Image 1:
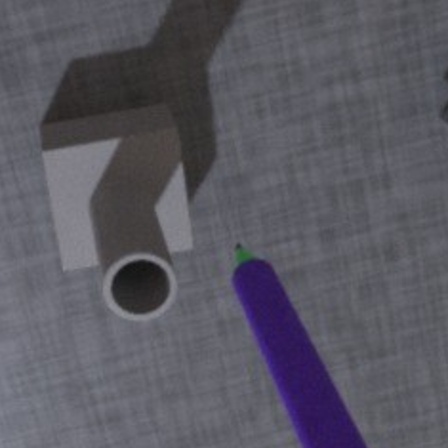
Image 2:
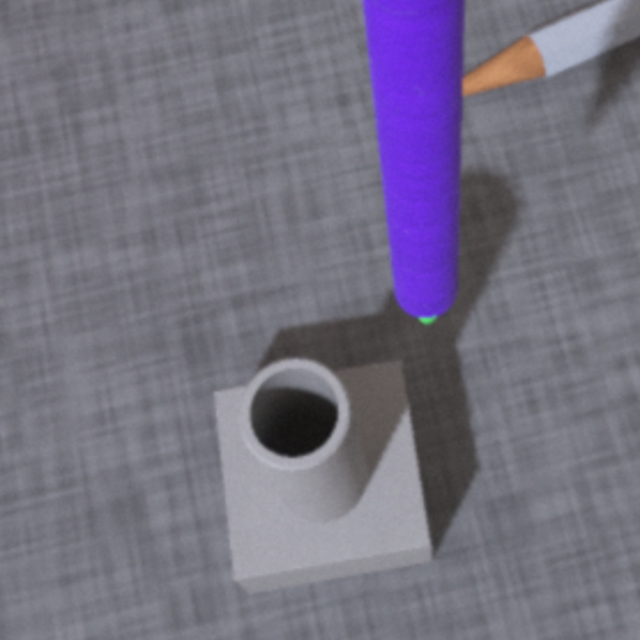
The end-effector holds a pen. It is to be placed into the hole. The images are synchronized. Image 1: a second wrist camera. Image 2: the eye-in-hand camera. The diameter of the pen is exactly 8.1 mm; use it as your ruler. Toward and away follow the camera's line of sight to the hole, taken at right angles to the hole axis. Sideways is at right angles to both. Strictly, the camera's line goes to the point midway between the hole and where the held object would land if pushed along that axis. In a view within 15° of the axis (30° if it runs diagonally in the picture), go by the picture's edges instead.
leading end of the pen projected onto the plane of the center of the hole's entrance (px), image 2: (428, 332)
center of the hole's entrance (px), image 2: (294, 412)

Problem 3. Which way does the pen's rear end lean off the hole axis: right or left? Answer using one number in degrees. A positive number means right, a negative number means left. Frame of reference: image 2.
0
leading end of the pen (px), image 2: (427, 322)
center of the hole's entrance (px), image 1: (140, 287)
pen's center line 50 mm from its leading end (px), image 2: (422, 198)
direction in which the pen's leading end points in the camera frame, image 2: [0.01, 0.42, 0.91]

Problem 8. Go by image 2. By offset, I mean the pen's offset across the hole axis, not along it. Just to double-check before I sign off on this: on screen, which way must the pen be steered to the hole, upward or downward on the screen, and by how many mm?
Downward, 11.1 mm

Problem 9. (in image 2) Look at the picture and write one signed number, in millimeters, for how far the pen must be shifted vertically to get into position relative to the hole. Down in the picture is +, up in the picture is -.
+11.1 mm

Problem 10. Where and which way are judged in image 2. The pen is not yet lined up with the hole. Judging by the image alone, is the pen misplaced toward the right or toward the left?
Toward the right

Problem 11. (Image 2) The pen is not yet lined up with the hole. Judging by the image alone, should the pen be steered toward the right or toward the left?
Toward the left
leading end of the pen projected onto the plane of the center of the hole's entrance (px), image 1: (233, 235)
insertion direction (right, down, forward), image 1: [0.00, -0.38, 0.92]
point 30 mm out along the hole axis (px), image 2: (270, 359)
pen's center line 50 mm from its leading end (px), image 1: (291, 357)
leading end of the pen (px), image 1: (237, 245)

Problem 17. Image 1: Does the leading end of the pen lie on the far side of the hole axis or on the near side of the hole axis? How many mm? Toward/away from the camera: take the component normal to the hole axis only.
near side, 4.1 mm

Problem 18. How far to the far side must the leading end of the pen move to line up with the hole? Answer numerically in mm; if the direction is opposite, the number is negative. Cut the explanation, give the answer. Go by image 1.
+4.1
